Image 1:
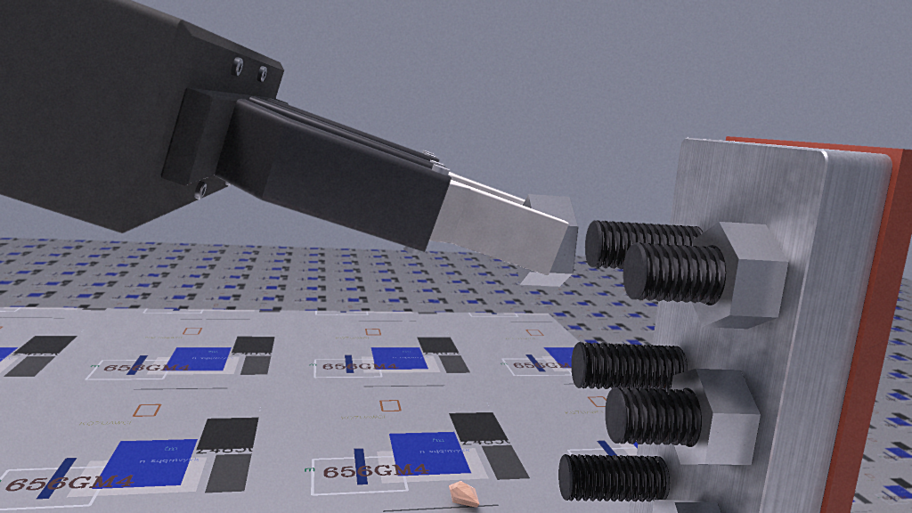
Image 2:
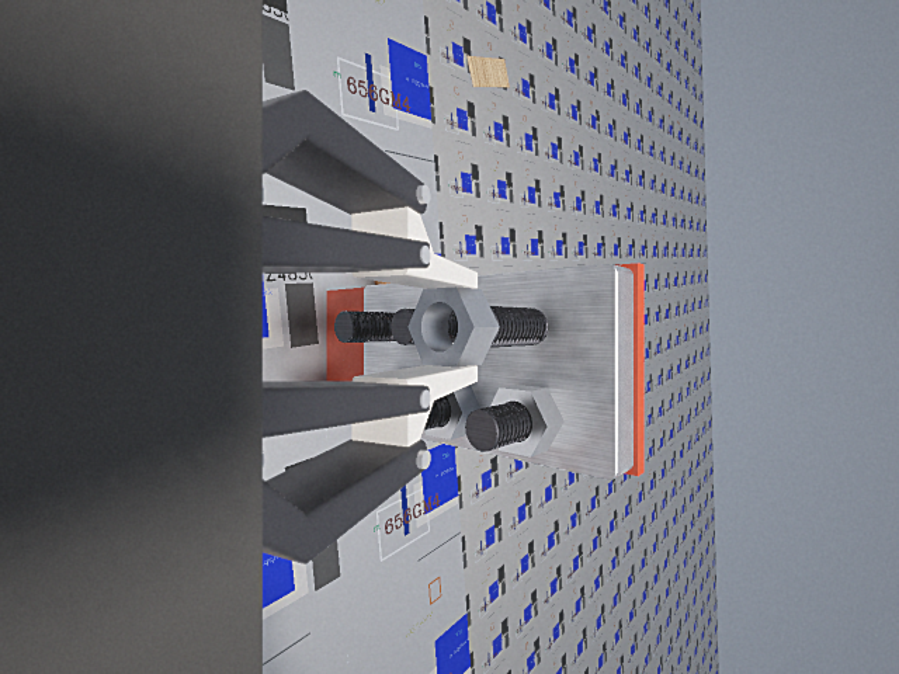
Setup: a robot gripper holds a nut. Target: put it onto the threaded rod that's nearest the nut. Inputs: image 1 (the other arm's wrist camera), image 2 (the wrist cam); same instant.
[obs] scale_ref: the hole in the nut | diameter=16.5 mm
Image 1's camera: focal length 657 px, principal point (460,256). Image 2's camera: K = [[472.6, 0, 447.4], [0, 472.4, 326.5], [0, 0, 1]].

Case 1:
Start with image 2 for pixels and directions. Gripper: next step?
It's lined up and straight, so push it straight on.
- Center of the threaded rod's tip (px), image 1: (591,243)
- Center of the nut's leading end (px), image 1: (565,242)
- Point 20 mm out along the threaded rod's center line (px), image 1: (531,240)
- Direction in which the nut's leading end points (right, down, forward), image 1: [0.99, 0.05, 0.11]
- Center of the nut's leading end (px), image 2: (465,326)
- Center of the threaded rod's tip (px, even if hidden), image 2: (480,326)
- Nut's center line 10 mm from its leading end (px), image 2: (446,326)
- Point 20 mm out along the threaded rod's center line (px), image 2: (443,326)
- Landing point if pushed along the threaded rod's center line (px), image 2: (480,326)
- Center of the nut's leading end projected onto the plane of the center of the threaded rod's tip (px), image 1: (591,243)
